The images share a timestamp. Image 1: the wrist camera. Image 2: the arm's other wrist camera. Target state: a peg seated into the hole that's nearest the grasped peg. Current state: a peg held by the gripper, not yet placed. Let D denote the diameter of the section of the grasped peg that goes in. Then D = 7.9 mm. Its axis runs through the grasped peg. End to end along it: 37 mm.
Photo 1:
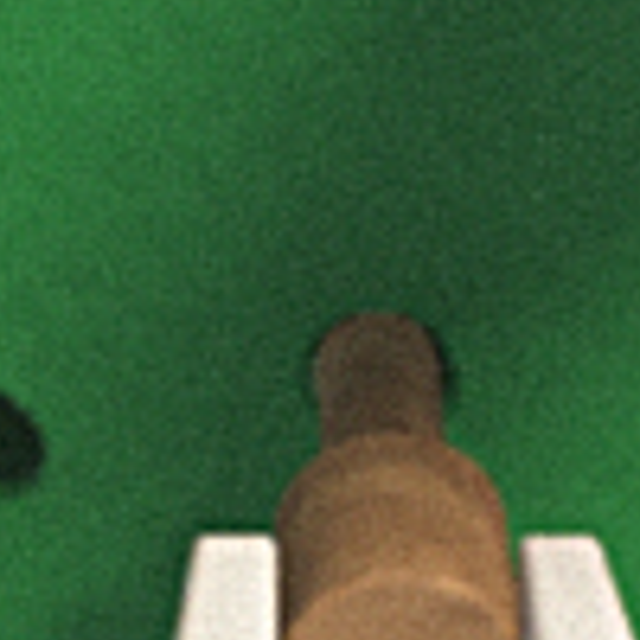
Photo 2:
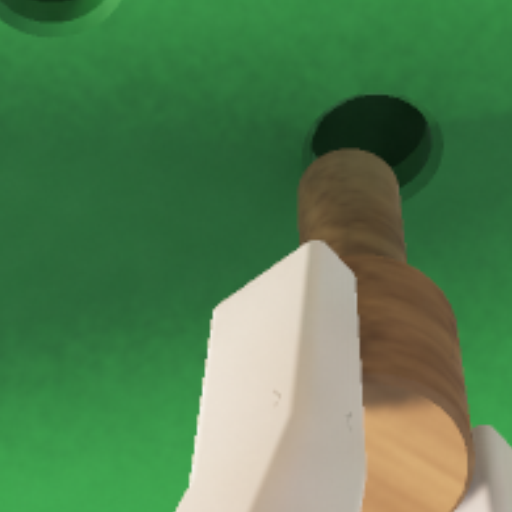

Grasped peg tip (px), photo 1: (376, 365)
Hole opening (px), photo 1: (380, 381)
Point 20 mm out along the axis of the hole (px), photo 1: (343, 534)
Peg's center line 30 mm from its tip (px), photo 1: (396, 616)
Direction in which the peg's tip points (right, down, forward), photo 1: [0.00, -0.54, 0.84]
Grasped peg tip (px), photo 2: (348, 194)
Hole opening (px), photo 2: (372, 152)
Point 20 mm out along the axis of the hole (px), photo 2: (409, 311)
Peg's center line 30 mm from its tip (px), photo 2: (363, 411)
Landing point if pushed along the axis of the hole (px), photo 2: (343, 171)
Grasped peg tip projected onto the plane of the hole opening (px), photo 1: (382, 344)

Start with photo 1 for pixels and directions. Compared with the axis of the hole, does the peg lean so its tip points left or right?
Left

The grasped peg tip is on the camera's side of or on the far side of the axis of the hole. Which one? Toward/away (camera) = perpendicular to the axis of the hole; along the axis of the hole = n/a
Camera's side

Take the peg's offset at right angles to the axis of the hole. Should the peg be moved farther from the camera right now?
Yes

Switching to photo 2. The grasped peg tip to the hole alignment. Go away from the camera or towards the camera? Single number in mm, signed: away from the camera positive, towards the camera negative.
-1.2
